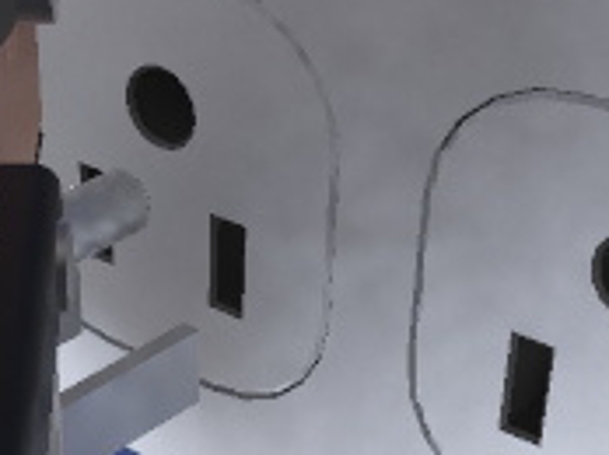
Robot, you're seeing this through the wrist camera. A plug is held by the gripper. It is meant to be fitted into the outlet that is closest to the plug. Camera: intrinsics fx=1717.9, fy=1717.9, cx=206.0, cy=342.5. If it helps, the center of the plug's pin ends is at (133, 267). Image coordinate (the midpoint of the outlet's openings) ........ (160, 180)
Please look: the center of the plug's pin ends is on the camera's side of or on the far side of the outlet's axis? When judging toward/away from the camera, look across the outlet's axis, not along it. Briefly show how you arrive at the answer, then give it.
Tip at (133, 267), outlet at (160, 180)
Gap along the axis ≈ 5.2 mm
Pushed straight in, it lands at (177, 240)
Its miss has a component of 15.9 px away from the camera
Scale that way ≈ 9.17 px/mm
Offset = 15.9 / 9.17 = 1.7 mm
So: far side

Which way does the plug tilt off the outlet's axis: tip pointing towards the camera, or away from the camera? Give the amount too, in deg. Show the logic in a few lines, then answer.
If it were straight, the plug would be seen about 49° from end-on
It's seen about 55° from end-on
Its rear end leans 55 - 49 = 6° away from the camera, so its tip points towards the camera
So: towards, 6°

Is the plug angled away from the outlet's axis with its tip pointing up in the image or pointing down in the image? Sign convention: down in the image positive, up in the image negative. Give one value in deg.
3

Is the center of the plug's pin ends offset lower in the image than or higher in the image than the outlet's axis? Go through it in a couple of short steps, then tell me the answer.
Tip at (133, 267), outlet at (160, 180)
Gap along the axis ≈ 5.2 mm
Pushed straight in, it lands at (177, 240)
Its miss has a component of 60.3 px down in the image
Scale that way ≈ 13.48 px/mm
Offset = 60.3 / 13.48 = 4.5 mm
So: lower
